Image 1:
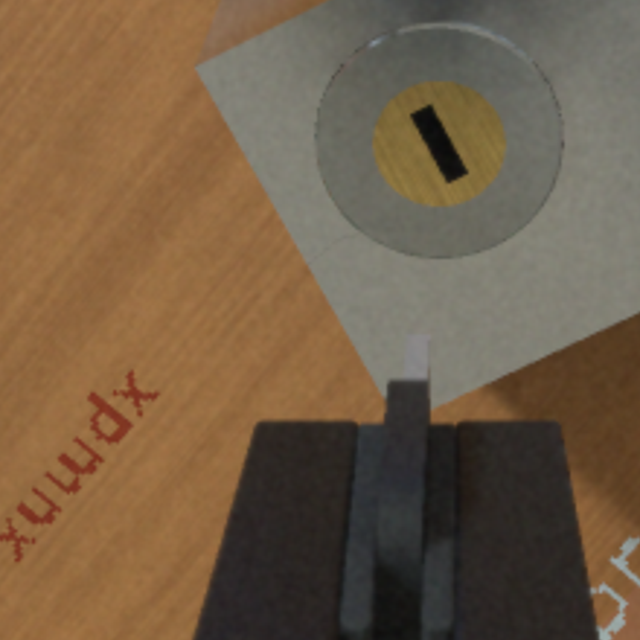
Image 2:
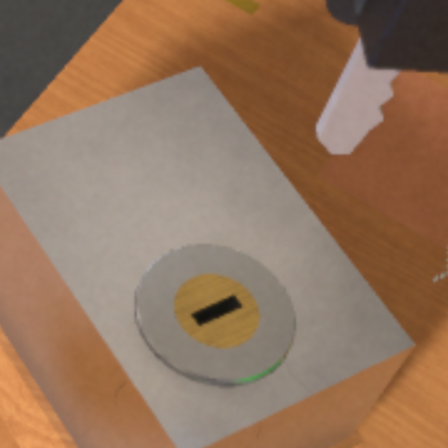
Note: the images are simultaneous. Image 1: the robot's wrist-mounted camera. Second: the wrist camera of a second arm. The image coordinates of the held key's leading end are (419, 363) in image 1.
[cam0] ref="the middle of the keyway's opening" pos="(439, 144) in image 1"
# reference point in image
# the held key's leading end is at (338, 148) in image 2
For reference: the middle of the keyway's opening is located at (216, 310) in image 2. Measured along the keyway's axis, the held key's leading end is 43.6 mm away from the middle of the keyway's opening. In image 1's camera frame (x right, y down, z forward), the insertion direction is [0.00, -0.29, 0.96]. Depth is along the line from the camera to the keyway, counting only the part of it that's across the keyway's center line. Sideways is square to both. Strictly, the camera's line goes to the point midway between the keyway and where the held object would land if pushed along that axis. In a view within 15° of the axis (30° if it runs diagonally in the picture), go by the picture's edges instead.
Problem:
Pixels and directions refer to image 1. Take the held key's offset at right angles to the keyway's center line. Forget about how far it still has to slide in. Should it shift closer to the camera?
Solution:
Yes
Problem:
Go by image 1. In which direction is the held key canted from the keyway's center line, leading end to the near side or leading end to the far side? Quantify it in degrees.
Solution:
0 degrees
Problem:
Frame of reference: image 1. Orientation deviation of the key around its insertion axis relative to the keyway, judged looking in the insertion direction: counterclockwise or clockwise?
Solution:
clockwise
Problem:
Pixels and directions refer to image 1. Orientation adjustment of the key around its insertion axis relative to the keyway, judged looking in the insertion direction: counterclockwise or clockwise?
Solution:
counterclockwise
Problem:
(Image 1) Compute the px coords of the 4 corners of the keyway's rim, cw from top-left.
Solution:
(409, 114), (431, 103), (469, 173), (447, 184)
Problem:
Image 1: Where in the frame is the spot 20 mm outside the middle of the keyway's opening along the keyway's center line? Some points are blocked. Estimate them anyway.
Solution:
(436, 210)
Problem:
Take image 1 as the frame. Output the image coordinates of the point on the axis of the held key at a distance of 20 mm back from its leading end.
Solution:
(412, 467)
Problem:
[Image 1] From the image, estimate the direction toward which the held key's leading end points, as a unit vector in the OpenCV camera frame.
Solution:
[0.01, -0.30, 0.95]
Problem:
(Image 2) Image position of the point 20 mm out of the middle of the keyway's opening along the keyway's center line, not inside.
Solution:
(250, 239)
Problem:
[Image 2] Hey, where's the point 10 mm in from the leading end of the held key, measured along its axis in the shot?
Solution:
(363, 100)
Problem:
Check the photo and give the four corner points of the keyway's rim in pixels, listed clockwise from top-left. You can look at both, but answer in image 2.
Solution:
(190, 314), (234, 294), (243, 307), (199, 326)
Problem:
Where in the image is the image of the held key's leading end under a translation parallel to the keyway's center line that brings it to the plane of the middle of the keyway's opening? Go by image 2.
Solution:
(252, 317)
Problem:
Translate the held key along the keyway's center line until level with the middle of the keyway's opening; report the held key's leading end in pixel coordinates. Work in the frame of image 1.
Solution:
(428, 194)
